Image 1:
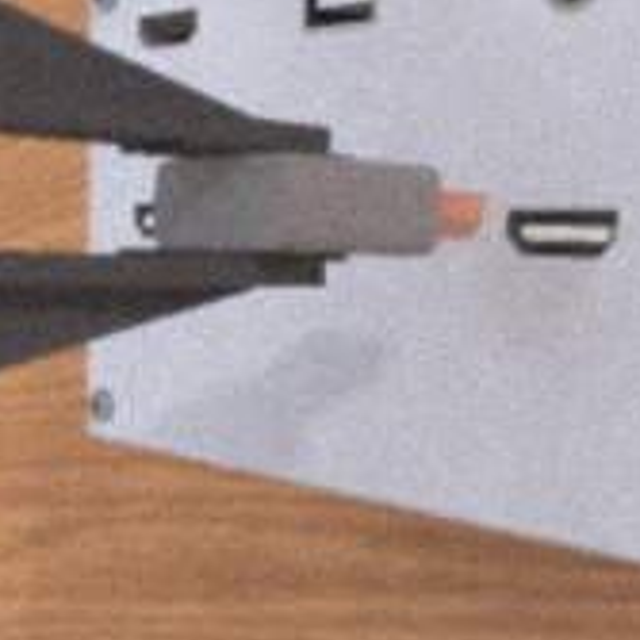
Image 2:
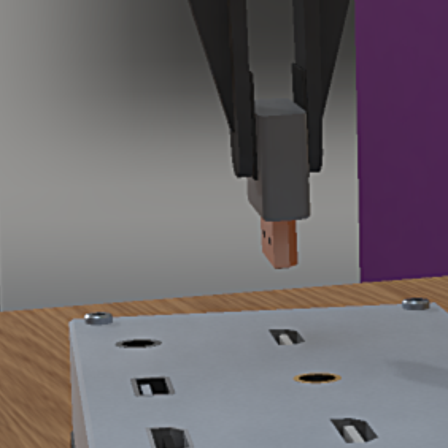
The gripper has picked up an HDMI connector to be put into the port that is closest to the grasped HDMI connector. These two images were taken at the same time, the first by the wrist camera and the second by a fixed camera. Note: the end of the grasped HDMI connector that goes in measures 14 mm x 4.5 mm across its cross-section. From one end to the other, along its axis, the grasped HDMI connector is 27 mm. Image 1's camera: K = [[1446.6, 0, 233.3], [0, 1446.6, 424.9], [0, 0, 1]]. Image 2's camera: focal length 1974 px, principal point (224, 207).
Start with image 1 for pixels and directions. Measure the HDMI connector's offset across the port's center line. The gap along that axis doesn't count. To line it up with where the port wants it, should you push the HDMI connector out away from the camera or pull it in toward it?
Pull in

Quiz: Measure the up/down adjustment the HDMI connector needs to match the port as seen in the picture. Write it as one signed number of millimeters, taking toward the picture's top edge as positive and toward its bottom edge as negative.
-1.4 mm

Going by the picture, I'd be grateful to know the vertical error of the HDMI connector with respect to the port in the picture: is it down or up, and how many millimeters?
Up, 1.4 mm

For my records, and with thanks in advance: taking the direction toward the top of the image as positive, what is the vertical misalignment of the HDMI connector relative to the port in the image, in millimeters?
+1.4 mm

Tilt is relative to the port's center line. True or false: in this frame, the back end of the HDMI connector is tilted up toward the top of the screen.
True

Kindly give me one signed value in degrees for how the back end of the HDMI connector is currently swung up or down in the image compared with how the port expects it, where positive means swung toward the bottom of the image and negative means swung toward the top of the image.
-2°

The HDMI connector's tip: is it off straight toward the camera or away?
Toward, by 3°.
